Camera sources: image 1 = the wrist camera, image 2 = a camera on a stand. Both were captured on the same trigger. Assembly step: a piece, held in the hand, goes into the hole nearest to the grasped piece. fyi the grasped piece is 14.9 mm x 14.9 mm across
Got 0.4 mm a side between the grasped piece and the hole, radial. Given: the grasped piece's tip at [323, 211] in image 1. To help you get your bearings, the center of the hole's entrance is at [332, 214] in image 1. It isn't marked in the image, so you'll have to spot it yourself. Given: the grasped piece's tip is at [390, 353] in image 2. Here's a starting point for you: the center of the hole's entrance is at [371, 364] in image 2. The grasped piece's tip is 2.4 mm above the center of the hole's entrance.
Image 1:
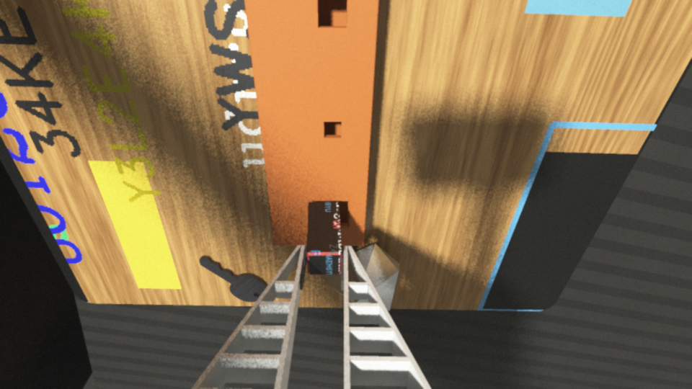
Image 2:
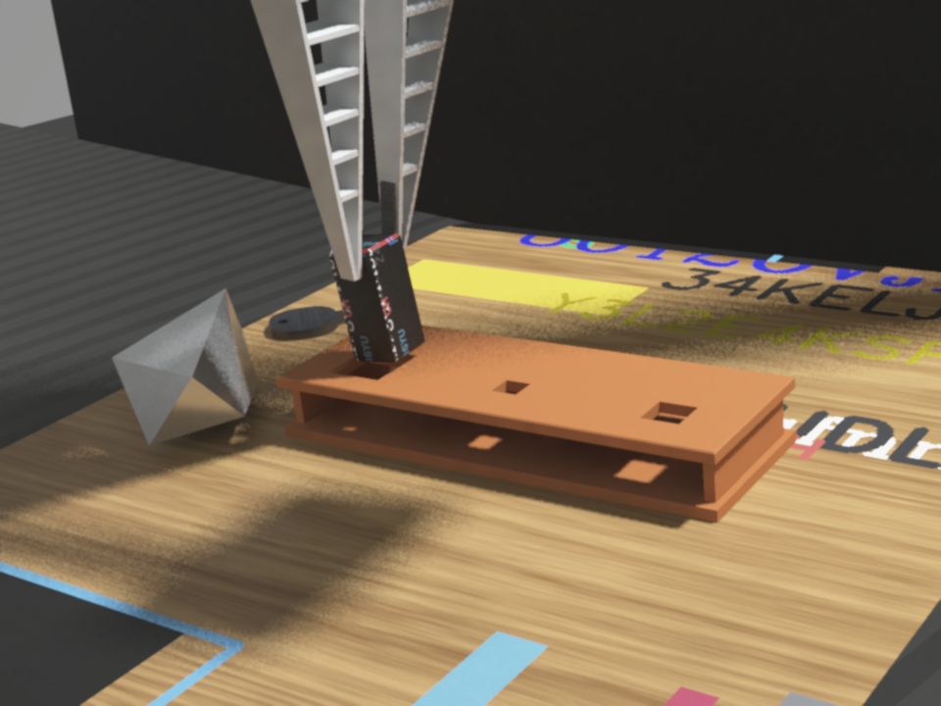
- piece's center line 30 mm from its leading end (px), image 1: [324, 257]
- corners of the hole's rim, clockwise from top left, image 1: [317, 202], [348, 202], [347, 226], [318, 226]
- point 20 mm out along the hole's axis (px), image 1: [332, 240]
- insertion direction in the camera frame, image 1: [0.00, -0.55, 0.84]
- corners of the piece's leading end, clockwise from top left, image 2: [359, 361], [386, 344], [421, 345], [395, 362]
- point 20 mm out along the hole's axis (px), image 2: [362, 299]
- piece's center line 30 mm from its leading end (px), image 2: [367, 254]
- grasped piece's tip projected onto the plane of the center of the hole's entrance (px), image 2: [391, 360]
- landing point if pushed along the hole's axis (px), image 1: [323, 208]
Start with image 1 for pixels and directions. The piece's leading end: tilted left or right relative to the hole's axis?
left
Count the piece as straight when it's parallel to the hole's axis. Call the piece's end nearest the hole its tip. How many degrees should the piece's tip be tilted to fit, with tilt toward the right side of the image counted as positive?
2°
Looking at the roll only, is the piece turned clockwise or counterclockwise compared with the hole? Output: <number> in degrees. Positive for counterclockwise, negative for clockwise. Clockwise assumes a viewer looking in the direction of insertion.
0
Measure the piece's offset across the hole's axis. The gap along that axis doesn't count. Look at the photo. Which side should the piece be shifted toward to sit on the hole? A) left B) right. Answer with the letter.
B
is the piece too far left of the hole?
yes
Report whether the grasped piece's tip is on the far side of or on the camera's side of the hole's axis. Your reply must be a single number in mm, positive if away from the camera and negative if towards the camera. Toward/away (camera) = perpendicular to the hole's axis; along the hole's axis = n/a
-4
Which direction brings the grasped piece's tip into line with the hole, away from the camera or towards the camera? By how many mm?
away, 4 mm
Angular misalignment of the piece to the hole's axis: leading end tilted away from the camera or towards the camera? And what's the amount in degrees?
towards, 6°
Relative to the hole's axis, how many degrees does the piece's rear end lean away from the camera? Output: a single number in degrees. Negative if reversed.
6
